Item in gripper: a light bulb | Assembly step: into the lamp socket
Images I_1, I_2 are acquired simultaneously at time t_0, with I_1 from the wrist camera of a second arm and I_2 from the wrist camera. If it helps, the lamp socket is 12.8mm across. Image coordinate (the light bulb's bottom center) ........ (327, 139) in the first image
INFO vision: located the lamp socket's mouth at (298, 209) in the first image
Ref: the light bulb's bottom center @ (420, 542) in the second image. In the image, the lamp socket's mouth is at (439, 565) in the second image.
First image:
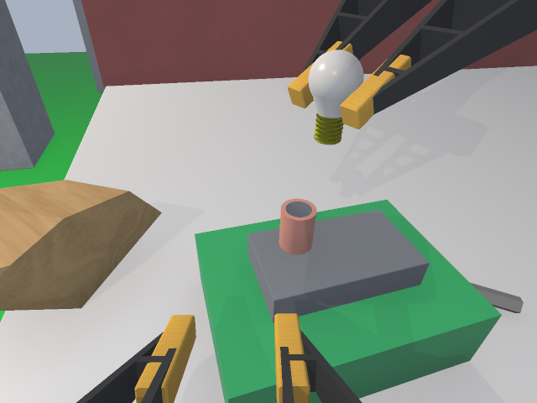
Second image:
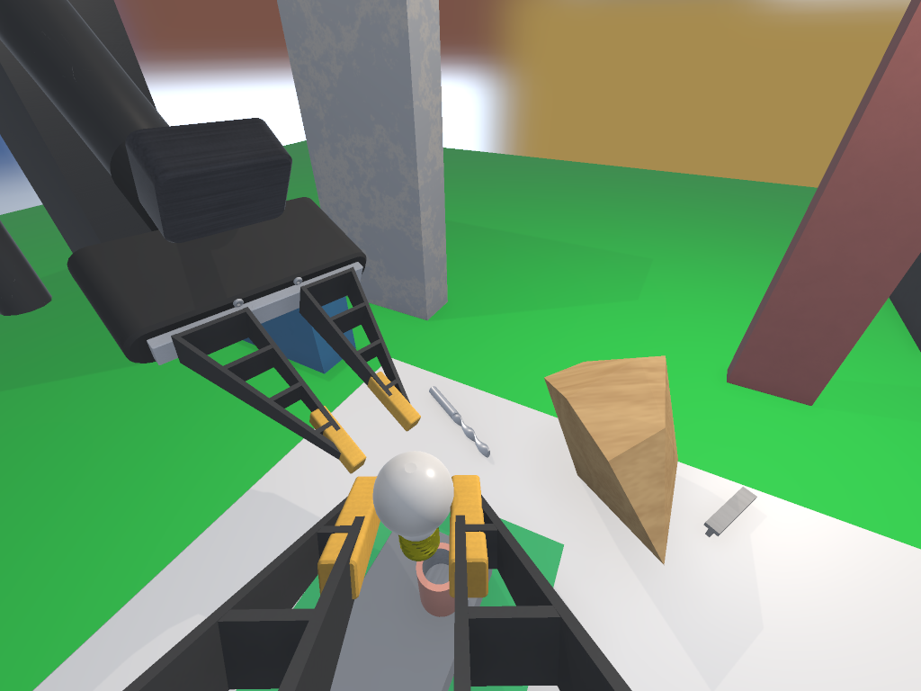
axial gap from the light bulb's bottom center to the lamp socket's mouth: 36 mm
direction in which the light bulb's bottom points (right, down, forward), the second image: [0.01, 0.80, 0.59]
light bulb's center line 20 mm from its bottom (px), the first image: (333, 92)
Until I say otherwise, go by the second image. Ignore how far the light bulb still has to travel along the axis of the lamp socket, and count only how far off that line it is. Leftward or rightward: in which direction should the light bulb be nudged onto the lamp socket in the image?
Rightward
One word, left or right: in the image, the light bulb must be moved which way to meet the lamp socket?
right
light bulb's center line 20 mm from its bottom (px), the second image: (415, 503)
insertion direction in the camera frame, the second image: [0.01, 0.80, 0.59]
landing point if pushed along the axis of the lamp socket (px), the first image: (318, 205)
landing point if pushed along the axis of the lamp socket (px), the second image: (426, 594)
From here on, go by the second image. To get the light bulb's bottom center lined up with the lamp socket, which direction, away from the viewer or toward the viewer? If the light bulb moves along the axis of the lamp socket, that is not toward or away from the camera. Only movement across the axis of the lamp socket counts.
away
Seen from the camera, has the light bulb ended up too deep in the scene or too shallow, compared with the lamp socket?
Too shallow
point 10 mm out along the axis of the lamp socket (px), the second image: (438, 552)
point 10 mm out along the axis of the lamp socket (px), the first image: (300, 192)
